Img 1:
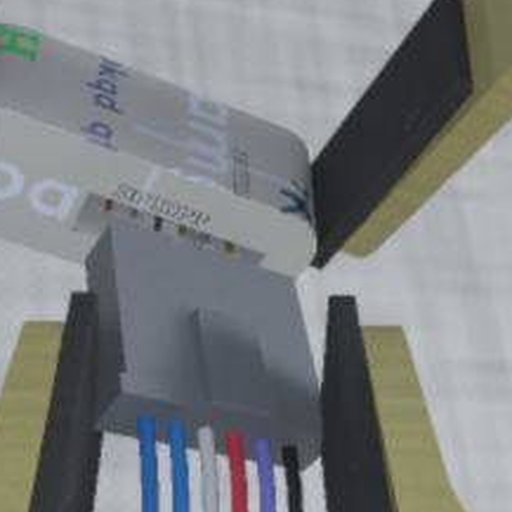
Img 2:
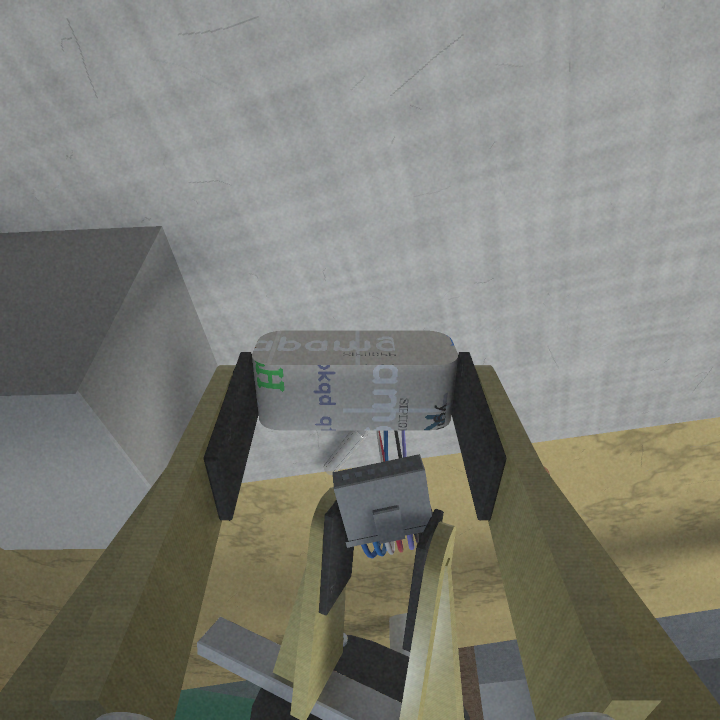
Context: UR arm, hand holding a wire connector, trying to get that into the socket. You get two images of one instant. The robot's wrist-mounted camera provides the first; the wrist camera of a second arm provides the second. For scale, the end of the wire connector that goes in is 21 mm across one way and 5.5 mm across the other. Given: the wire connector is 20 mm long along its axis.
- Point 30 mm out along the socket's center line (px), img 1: (157, 454)
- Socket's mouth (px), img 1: (169, 241)
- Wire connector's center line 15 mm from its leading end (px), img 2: (387, 515)
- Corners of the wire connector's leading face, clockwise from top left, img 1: (109, 220), (293, 274), (264, 306), (84, 257)
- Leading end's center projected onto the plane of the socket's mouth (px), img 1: (193, 189)
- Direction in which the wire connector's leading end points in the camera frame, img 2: [-0.18, -0.84, -0.50]
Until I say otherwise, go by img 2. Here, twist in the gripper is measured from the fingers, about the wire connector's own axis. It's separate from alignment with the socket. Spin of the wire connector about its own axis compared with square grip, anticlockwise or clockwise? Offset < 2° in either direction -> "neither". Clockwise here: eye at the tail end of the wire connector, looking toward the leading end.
Clockwise
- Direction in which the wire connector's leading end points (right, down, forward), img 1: [-0.12, -0.78, 0.61]
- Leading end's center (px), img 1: (191, 265)
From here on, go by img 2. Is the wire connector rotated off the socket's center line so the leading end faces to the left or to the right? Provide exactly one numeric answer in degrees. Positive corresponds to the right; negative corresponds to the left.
-10
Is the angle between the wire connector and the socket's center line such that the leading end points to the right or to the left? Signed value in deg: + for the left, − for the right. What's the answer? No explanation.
10
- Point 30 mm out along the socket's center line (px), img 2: (376, 503)
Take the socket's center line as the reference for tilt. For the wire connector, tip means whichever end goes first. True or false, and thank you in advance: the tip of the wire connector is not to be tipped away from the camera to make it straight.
False
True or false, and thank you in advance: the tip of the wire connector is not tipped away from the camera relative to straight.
True
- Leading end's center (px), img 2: (377, 470)
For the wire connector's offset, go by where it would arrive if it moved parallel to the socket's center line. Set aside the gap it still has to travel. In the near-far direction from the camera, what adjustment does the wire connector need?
Move it farther from the camera.
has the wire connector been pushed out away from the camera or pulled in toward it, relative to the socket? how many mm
pulled in toward the camera, 8.0 mm
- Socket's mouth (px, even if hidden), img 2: (379, 407)
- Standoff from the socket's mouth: 12.1 mm
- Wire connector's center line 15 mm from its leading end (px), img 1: (211, 389)
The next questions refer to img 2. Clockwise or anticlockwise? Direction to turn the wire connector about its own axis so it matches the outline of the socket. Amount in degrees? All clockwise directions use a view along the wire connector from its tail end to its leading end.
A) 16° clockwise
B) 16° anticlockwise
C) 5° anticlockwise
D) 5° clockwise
C
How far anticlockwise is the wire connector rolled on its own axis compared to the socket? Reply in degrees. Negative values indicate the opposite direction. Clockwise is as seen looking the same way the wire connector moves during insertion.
-5
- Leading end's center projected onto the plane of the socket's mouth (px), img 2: (378, 427)
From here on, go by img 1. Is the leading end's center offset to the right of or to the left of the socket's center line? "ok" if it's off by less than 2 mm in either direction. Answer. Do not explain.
Right
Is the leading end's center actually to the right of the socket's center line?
Yes
